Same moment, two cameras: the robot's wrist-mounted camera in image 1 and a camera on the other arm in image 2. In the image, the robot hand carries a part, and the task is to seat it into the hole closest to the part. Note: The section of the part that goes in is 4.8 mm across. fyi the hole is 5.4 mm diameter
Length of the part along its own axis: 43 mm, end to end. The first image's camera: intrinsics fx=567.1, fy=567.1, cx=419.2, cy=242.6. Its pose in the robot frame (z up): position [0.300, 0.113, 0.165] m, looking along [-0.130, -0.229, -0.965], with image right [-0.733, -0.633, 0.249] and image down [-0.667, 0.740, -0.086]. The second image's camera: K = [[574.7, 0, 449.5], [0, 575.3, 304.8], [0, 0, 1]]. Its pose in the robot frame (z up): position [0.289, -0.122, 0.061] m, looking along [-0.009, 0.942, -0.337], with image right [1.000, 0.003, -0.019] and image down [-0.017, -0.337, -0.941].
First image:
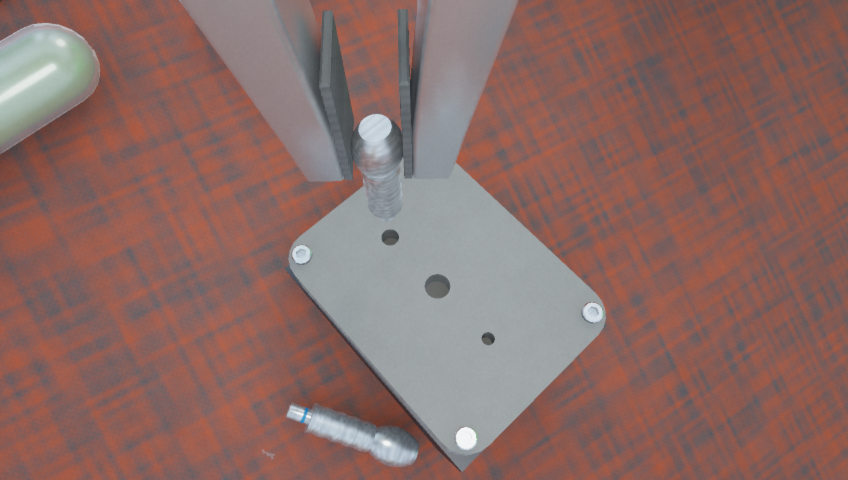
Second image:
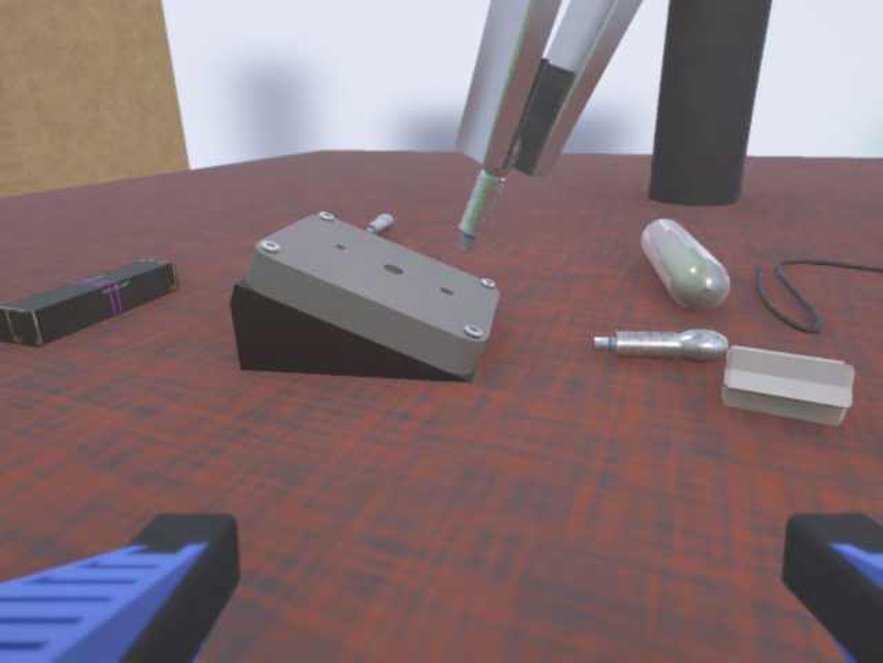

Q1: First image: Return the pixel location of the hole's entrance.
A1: (390, 237)
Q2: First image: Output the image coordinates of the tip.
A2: (386, 213)
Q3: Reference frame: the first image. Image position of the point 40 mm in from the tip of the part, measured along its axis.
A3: (376, 136)
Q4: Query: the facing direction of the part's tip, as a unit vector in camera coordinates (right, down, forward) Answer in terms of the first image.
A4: [0.00, 0.36, 0.93]
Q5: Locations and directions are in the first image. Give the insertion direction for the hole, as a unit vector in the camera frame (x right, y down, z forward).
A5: [0.00, 0.37, 0.93]
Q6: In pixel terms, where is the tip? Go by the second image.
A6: (464, 249)
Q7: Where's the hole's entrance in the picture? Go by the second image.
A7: (447, 291)
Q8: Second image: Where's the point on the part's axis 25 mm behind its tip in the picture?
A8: (490, 182)
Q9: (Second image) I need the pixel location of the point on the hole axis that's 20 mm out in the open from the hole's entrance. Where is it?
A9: (466, 242)
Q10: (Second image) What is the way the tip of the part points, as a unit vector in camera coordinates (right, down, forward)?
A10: [-0.35, 0.86, 0.37]
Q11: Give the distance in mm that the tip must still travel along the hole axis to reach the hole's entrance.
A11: 17.3 mm
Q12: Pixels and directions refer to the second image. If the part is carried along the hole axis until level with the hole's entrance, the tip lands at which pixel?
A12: (447, 291)
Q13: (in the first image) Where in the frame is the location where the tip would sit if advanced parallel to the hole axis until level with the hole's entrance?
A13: (389, 237)
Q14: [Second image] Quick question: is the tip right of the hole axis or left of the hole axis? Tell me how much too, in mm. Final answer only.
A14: 0.0 mm
